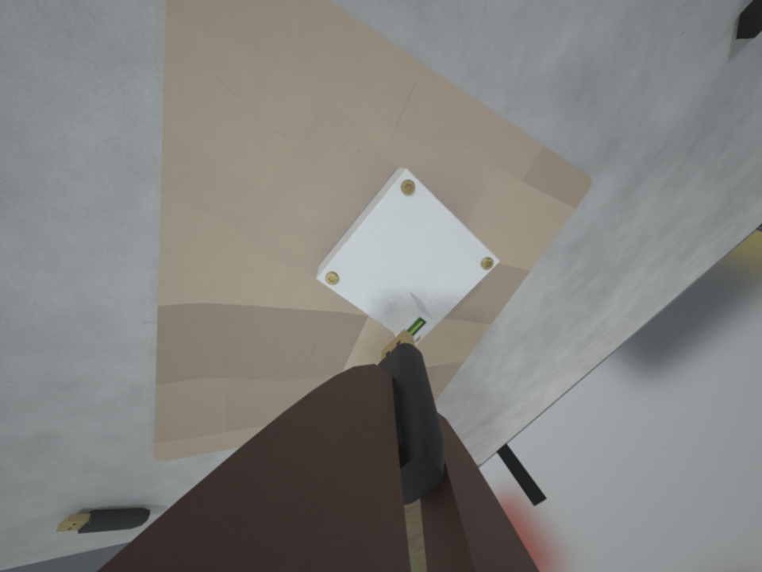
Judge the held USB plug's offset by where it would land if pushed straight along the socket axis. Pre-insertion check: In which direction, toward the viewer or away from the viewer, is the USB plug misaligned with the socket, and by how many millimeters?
Toward the viewer, 17.2 mm
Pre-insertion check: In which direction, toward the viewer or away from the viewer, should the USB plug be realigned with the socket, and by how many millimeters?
Away from the viewer, 17.2 mm
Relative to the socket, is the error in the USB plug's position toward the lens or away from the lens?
Toward the lens
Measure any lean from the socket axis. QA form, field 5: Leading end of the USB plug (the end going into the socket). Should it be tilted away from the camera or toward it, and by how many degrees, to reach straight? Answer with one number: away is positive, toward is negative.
-7.8°
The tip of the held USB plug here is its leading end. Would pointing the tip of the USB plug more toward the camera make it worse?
No
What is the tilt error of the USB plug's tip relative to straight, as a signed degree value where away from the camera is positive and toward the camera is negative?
+7.8°
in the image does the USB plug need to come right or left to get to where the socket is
right
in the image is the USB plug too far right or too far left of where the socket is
too far left
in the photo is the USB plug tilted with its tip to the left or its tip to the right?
right
